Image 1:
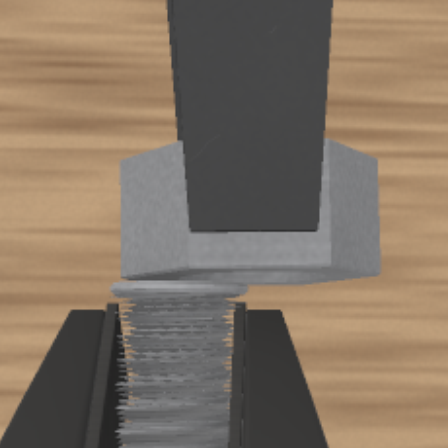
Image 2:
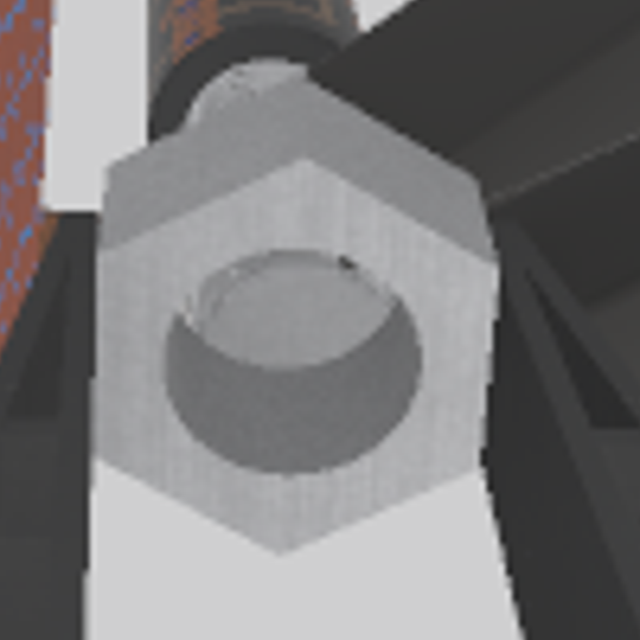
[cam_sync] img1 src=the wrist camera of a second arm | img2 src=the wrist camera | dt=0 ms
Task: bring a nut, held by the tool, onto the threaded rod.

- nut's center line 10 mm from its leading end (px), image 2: x=290, y=336
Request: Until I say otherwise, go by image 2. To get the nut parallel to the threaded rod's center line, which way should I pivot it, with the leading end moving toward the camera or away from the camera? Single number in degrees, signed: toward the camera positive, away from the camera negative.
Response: -1
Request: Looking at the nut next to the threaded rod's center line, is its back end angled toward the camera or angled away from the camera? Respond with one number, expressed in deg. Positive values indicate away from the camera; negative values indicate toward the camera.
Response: 1
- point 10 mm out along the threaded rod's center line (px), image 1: x=180, y=194
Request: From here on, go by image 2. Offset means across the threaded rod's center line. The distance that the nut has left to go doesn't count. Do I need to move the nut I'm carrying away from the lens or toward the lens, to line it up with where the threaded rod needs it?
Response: I need to move it away from the lens.
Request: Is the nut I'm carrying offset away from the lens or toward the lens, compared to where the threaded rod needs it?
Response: It's offset toward the lens.
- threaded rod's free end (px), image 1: x=179, y=283
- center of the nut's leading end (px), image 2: x=285, y=264
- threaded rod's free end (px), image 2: x=299, y=362
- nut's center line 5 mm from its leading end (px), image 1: x=251, y=234
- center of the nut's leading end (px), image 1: x=252, y=277
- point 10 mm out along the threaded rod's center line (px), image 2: x=310, y=436
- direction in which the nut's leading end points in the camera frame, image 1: [0.02, 0.99, -0.11]
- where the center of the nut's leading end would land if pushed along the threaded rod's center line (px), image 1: x=252, y=284
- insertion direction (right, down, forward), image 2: [-0.05, -0.34, 0.94]
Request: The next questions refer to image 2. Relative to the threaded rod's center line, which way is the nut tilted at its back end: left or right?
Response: left
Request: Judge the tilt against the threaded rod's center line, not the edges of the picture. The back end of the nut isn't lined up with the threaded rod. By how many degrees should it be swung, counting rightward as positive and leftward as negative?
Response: +2°
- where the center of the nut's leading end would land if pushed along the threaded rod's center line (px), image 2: x=285, y=260
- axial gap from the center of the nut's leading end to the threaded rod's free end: 1 mm
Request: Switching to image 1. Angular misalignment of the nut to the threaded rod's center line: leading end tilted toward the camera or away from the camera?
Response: toward
